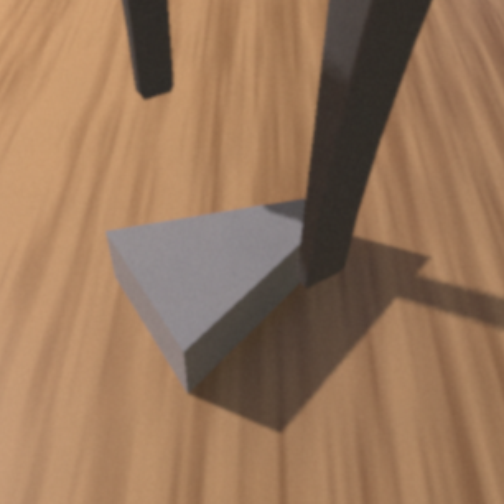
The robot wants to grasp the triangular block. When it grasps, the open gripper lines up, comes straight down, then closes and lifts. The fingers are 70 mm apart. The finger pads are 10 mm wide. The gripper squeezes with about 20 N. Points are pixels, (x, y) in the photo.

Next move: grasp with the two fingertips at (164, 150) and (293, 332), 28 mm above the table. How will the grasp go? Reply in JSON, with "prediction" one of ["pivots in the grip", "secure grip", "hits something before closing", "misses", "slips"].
{"prediction": "misses"}
